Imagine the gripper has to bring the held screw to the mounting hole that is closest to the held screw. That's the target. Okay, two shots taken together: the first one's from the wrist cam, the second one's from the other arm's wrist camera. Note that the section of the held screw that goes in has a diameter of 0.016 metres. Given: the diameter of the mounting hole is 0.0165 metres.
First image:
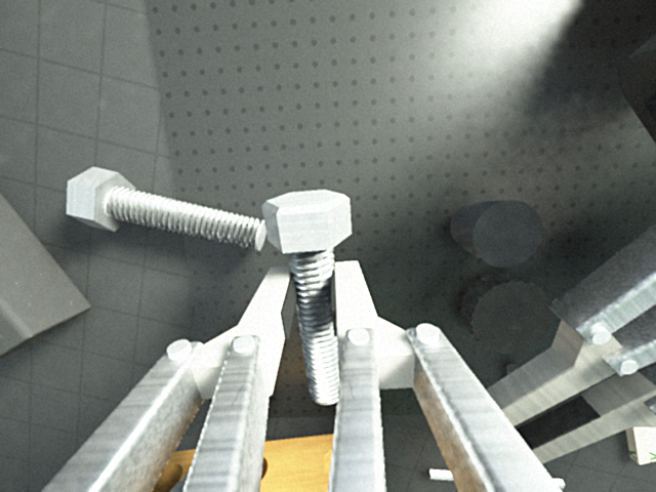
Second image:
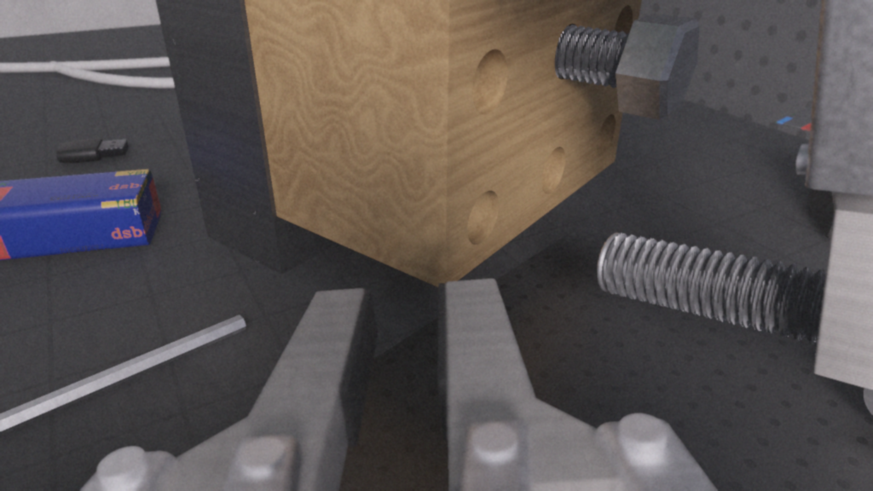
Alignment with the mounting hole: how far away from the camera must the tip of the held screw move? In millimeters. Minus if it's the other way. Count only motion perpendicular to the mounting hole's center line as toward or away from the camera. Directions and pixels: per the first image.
0
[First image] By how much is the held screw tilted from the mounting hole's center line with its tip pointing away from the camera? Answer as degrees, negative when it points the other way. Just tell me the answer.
11
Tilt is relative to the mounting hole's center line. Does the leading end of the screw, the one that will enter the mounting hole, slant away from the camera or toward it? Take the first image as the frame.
away
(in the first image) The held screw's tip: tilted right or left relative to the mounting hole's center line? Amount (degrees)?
3 deg left
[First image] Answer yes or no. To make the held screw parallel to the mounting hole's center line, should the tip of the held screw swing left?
no
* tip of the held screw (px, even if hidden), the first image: [327, 389]
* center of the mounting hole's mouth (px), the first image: [340, 461]
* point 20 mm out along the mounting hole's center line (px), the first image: [333, 425]
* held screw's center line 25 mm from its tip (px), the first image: [321, 344]
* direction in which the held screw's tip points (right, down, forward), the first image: [0.08, 0.92, 0.38]
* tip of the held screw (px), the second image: [610, 262]
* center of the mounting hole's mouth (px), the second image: [483, 217]
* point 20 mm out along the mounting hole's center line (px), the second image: [544, 239]
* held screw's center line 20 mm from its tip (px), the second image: [689, 279]
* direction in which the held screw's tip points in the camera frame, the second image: [-0.73, -0.18, 0.66]
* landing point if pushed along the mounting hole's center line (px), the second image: [483, 217]
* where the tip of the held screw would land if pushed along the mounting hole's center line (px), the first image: [340, 461]
